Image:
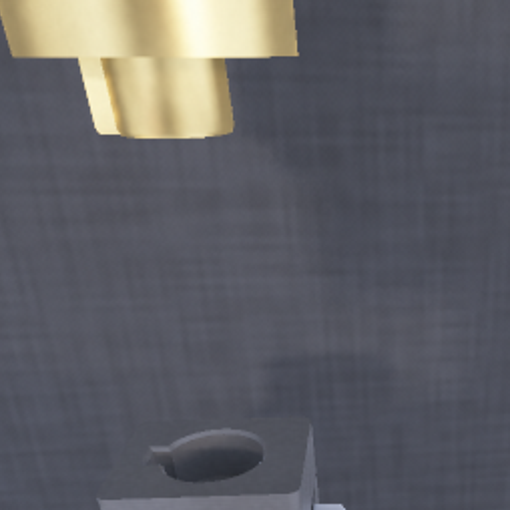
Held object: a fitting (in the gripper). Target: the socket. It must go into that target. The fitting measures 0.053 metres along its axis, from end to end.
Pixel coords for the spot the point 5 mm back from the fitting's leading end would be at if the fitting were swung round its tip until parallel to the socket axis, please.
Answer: [165, 64]
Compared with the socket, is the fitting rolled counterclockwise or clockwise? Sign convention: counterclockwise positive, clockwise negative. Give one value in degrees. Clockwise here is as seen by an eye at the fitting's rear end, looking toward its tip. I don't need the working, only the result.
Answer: 0
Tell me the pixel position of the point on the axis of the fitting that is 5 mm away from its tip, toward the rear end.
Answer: [164, 64]
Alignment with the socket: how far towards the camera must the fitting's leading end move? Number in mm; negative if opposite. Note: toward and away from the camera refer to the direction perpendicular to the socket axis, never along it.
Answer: +5.1
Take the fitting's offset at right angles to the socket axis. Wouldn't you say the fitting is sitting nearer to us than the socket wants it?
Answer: No
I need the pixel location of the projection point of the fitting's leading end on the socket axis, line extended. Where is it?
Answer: [152, 139]
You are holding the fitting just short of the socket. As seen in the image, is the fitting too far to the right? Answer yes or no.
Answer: Yes
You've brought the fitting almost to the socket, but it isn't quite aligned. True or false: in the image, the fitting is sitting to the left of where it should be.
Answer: False
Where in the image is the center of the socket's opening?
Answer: [213, 454]
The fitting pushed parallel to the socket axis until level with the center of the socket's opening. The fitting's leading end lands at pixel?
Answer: [229, 428]
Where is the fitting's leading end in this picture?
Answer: [177, 132]
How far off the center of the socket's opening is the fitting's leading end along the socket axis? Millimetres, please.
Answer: 28.8 mm
